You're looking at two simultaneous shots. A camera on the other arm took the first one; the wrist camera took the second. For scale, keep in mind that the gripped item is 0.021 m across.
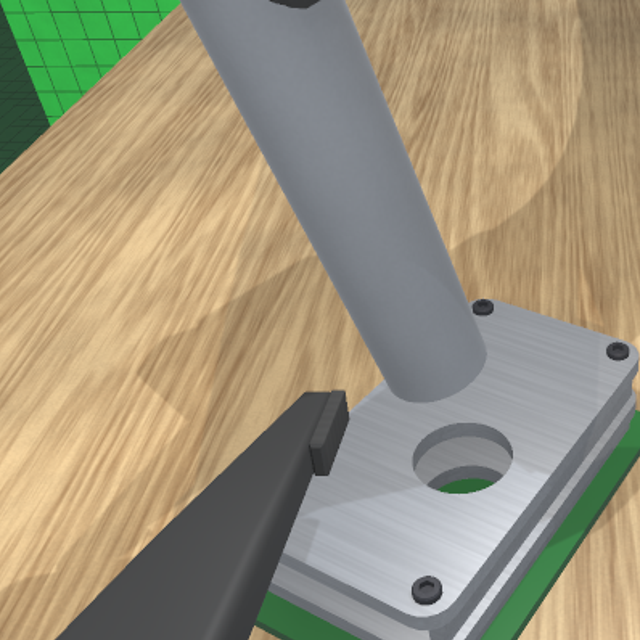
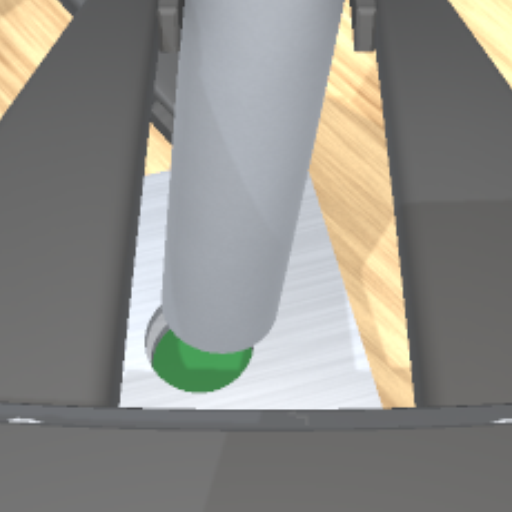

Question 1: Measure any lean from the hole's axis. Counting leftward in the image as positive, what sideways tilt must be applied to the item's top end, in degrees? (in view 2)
7.7°
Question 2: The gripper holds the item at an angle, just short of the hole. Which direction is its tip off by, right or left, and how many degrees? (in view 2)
Left, 7.7 degrees
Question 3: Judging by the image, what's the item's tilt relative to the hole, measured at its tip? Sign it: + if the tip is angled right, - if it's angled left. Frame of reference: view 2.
-7.7°
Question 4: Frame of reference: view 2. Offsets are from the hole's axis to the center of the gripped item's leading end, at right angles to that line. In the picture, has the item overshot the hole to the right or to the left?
It has overshot to the right.
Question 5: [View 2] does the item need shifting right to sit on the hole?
no
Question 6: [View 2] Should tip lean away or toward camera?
away
